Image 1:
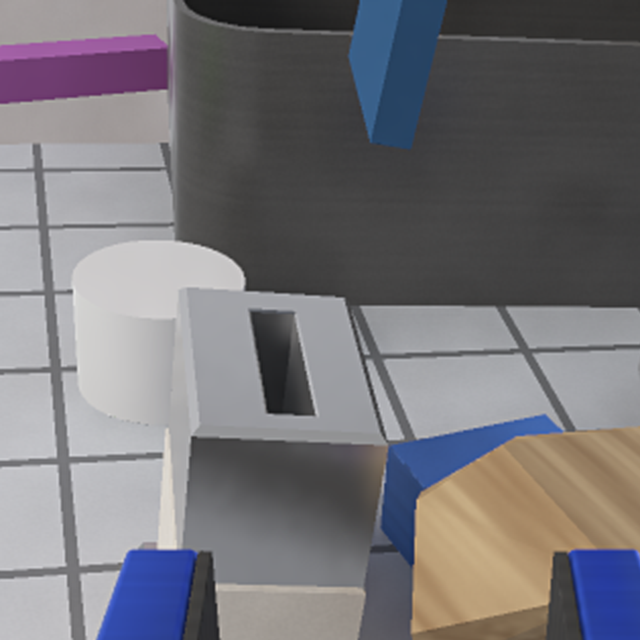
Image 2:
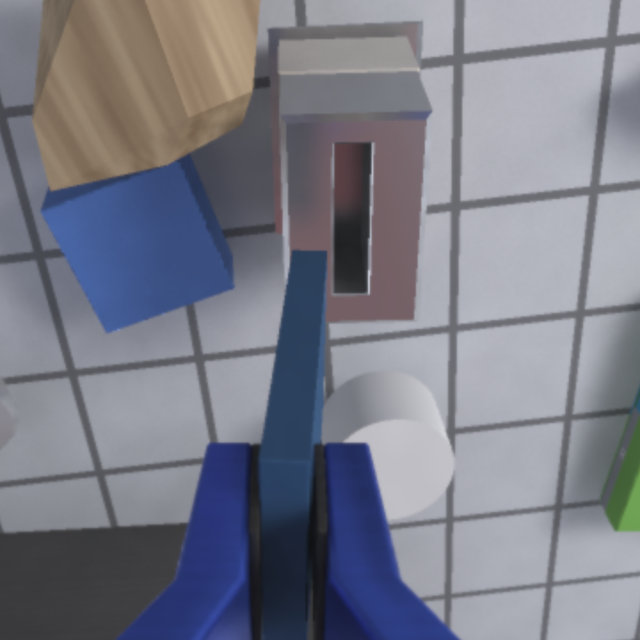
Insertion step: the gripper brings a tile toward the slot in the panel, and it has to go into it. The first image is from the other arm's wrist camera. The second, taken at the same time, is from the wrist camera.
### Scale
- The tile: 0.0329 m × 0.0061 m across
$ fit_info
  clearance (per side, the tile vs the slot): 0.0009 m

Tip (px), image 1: [377, 101]
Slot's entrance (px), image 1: [281, 359]
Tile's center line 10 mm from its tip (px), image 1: [392, 37]
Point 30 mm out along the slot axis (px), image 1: [302, 192]
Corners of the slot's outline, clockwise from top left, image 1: [250, 309], [294, 312], [316, 415], [267, 412]
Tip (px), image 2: [308, 334]
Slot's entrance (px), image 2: [351, 222]
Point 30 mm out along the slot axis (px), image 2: [360, 285]
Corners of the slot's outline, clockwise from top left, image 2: [333, 144], [372, 143], [367, 293], [333, 294]
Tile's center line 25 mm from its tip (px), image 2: [300, 406]
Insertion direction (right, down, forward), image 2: [0.00, -0.62, 0.79]
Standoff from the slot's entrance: 44.8 mm
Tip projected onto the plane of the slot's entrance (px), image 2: [305, 233]
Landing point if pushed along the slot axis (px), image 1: [340, 356]
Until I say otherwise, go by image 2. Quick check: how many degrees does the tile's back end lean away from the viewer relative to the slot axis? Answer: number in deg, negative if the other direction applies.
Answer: -3
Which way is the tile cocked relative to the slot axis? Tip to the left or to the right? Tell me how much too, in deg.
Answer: Right, 4°
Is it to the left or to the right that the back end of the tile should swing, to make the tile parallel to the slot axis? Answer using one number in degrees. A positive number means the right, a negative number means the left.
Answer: +4
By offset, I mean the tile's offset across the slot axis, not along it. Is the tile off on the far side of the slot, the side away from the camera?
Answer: Yes
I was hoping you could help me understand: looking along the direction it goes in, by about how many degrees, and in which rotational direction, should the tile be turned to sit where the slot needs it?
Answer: 2° counterclockwise
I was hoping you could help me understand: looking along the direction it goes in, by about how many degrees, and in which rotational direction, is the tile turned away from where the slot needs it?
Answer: 2° clockwise
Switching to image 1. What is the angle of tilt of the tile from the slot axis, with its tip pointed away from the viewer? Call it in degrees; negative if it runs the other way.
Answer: +2
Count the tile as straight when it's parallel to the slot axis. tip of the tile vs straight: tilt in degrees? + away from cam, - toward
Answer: +2°
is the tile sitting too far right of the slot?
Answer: yes
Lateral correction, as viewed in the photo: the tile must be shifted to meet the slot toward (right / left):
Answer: Left
